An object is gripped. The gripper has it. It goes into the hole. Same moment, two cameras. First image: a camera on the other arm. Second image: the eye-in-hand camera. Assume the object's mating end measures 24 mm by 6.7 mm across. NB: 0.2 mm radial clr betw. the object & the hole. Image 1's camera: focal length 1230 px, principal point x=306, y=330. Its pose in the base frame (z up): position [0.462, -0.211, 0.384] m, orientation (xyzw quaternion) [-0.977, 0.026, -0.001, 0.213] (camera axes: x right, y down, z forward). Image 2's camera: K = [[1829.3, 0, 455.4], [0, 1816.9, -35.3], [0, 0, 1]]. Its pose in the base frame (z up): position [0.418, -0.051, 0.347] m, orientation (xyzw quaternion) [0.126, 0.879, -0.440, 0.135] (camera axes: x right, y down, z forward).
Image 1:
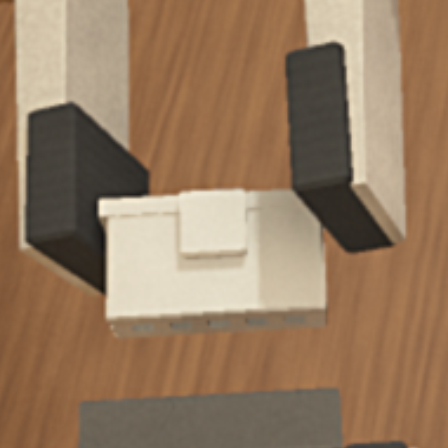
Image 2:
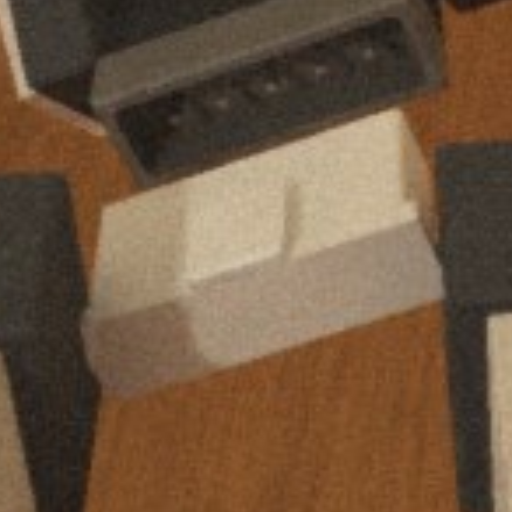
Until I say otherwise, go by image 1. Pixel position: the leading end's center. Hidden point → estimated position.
x=219, y=323
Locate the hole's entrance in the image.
x=213, y=405
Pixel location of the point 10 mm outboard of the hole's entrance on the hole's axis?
x=210, y=317
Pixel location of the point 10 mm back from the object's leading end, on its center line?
x=216, y=240
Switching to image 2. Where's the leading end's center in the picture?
x=266, y=188
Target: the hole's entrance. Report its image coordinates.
x=270, y=97
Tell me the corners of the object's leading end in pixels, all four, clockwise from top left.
x=100, y=205, x=399, y=104, x=430, y=171, x=138, y=268
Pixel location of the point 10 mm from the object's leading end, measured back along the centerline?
x=262, y=274
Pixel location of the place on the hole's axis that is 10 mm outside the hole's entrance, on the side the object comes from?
x=267, y=172
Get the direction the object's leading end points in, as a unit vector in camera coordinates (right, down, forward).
[-0.07, -0.50, 0.86]
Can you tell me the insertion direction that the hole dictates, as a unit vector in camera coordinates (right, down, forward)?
[-0.07, -0.50, 0.86]
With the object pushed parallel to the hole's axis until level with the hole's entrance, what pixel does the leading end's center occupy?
x=268, y=115
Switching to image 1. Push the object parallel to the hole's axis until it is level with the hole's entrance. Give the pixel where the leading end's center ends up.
x=221, y=408
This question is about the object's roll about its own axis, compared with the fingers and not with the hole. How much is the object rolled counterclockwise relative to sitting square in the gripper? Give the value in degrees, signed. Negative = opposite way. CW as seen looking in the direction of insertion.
18
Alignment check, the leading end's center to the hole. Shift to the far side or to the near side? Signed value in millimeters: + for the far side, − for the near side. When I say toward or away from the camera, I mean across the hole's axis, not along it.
-1
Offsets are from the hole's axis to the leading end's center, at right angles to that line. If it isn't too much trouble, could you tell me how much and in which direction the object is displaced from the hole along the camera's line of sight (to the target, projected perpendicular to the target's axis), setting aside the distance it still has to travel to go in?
1 mm away from the camera
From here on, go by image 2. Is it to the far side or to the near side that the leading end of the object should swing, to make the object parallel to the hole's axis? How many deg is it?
0°
